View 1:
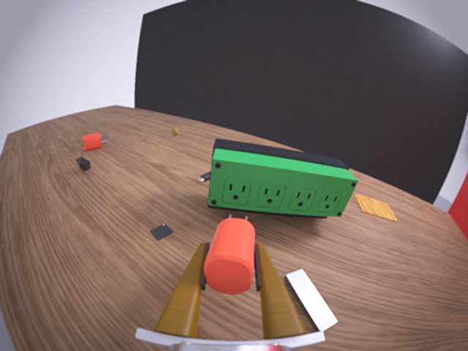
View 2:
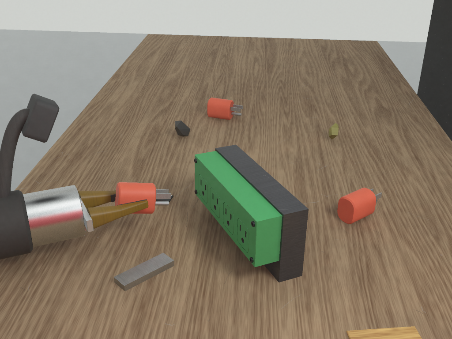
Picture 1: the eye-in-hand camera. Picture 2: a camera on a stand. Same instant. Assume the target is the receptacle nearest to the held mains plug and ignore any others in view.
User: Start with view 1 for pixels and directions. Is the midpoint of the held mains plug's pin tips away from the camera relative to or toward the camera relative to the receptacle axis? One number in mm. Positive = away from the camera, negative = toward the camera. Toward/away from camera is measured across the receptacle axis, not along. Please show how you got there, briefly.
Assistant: View 1: tip at [238, 223], receptacle at [236, 192]
View 2: tip at [169, 198], receptacle at [203, 188]
Let g be the gap along the axis, d the offset away from view 1's camera, and s the offset to the right in view 1
s ≈ 1.1 mm
In view 1 it looks 25.6 mm out along the axis: 0.55 g + 0.84 d = 25.6
In view 2 it looks 39.7 mm out along the axis: 0.94 g + 0.12 d - 0.31 s = 39.7
Solving: g = 42.2 mm, d = 2.8 mm
Answer: 2.8
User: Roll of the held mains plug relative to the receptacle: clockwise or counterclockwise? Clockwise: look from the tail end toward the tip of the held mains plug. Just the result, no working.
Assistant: Counterclockwise
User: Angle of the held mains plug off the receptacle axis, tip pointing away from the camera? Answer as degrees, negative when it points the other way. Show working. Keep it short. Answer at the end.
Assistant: If it were straight, the held mains plug would be seen about 43° from end-on
It's seen about 33° from end-on
Its tail end leans 43 - 33 = 10° toward the camera, so its tip points away from the camera
Answer: 10
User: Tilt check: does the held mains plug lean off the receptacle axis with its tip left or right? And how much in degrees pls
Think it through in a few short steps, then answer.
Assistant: Tip at [238, 223]
50 mm back along its center line: [229, 268]
If it were straight, that would be at [239, 277]
The difference has a component of 9.2 px left
At about 1.66 px/mm, that's 9.2 / 1.66 = 5.5 mm
Its tail end leans asin(5.5 / 50) = 6° that way, so its tip points right
Answer: 6 deg right
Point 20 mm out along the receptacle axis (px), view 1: [236, 204]
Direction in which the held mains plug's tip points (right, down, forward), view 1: [0.12, -0.30, 0.95]
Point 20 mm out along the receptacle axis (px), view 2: [187, 192]
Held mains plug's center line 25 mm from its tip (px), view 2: [147, 198]
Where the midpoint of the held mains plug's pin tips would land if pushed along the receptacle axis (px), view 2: [203, 191]
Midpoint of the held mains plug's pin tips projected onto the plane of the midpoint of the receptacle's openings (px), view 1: [237, 195]
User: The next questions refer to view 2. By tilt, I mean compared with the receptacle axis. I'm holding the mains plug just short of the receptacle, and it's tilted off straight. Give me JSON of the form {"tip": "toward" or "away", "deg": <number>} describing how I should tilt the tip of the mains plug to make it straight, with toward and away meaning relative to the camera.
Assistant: {"tip": "away", "deg": 2}
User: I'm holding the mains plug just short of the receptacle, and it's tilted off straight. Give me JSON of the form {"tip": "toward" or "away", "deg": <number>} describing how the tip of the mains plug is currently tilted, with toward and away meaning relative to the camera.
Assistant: {"tip": "toward", "deg": 2}
